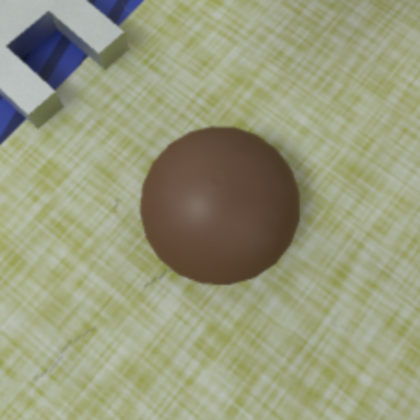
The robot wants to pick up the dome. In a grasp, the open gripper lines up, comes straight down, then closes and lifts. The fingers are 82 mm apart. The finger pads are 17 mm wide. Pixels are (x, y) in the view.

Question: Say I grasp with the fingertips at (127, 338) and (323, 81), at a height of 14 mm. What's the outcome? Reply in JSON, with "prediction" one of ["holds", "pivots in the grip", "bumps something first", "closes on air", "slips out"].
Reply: {"prediction": "slips out"}
